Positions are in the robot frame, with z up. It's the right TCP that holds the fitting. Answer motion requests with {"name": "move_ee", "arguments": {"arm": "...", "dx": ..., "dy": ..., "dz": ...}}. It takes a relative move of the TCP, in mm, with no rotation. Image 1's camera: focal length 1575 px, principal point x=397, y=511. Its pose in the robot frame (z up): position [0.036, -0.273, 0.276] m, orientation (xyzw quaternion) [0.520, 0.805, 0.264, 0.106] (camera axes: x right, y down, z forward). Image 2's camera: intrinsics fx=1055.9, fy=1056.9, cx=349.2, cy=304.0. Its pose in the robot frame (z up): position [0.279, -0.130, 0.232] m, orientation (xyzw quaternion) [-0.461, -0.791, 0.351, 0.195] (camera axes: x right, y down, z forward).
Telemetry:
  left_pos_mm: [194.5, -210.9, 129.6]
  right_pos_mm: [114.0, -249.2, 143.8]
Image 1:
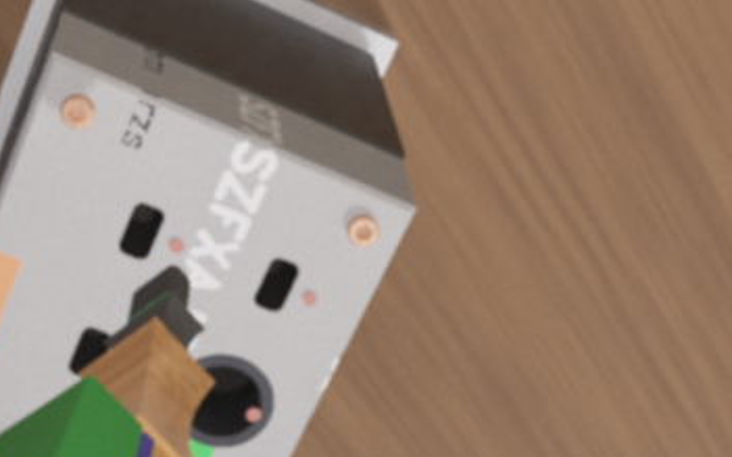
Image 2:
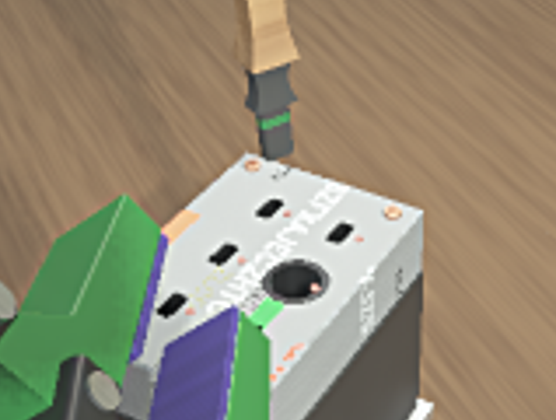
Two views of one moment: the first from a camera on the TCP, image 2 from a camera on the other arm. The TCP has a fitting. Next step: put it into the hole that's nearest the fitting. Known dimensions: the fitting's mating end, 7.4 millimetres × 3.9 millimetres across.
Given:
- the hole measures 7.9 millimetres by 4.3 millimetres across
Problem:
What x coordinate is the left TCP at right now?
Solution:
194.5 mm

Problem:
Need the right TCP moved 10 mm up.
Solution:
{"name": "move_ee", "arguments": {"arm": "right", "dx": 0.0, "dy": 0.0, "dz": 10.0}}

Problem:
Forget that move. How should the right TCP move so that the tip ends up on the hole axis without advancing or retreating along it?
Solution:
{"name": "move_ee", "arguments": {"arm": "right", "dx": 0.4, "dy": -3.1, "dz": 0.0}}
